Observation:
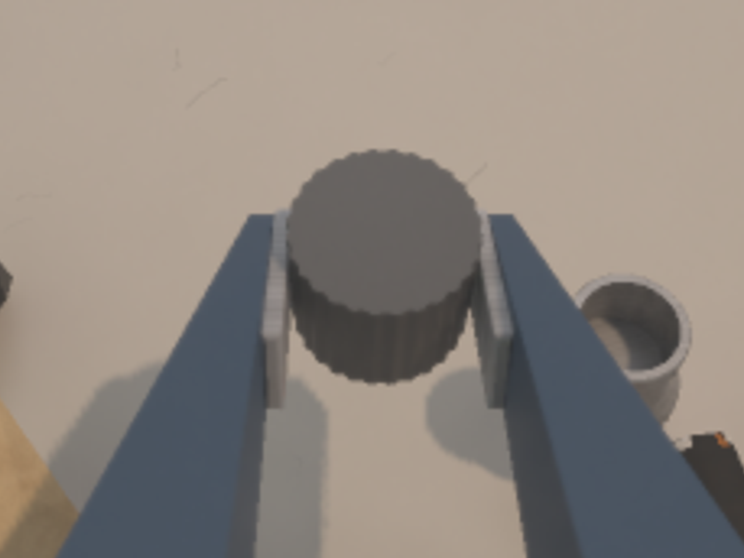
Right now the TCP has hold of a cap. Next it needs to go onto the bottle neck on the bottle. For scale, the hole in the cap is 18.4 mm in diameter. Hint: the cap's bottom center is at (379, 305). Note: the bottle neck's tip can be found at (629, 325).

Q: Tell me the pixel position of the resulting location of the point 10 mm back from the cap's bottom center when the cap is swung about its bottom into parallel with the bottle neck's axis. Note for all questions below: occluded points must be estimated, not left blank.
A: (381, 263)

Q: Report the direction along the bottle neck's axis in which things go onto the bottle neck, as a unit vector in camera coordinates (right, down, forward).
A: [0.00, 0.52, 0.86]

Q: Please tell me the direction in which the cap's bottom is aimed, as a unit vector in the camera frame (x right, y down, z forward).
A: [0.00, 0.50, 0.86]

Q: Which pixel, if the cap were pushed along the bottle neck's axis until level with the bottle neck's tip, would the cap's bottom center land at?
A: (377, 346)

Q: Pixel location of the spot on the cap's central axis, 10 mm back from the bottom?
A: (382, 264)

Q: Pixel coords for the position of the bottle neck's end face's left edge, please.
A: (568, 309)

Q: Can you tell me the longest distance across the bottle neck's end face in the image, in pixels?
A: 128

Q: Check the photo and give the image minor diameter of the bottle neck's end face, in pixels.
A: 105

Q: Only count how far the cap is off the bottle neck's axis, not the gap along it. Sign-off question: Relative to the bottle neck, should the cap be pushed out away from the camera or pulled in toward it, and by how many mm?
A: Out away from the camera, 13.0 mm

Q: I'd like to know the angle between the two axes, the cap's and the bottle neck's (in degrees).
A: 1
